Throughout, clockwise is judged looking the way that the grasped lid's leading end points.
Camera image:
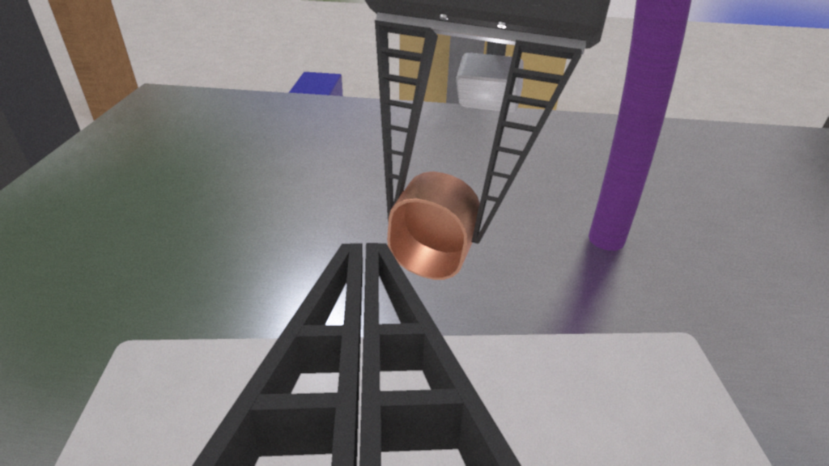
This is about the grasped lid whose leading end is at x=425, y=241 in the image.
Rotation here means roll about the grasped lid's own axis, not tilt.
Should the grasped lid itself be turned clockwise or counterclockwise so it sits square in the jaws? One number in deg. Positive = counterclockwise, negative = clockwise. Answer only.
-5.3
